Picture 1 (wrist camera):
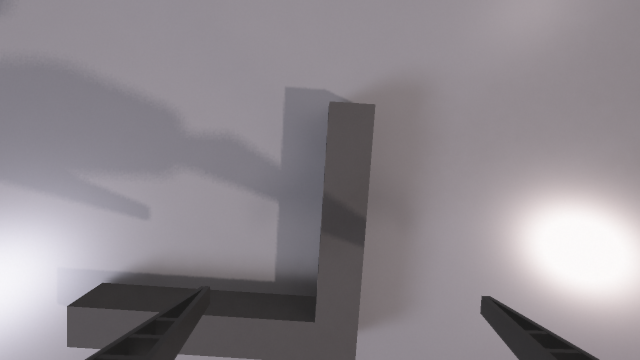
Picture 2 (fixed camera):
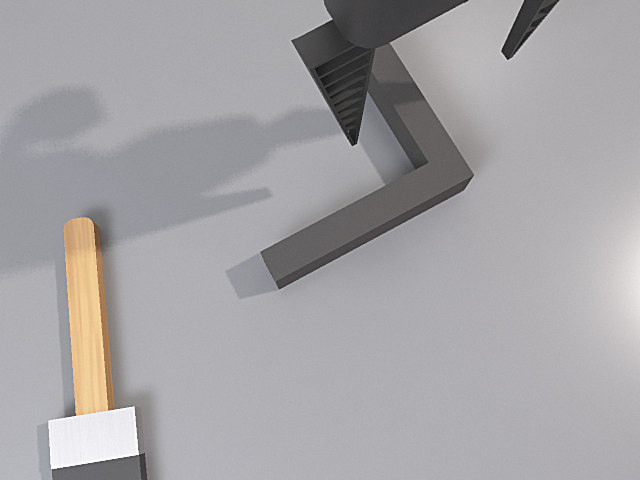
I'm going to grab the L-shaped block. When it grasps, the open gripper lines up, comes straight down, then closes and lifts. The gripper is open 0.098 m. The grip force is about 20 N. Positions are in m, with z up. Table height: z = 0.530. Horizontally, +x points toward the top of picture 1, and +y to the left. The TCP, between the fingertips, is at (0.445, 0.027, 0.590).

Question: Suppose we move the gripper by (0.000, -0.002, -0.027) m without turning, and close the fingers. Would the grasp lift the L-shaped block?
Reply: No

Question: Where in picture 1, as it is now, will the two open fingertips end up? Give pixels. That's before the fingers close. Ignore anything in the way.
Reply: (232, 270) and (459, 277)

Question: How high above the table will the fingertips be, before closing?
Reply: 0.033 m

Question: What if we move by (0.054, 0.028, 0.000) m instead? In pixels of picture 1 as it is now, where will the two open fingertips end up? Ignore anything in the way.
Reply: (123, 146) and (405, 155)
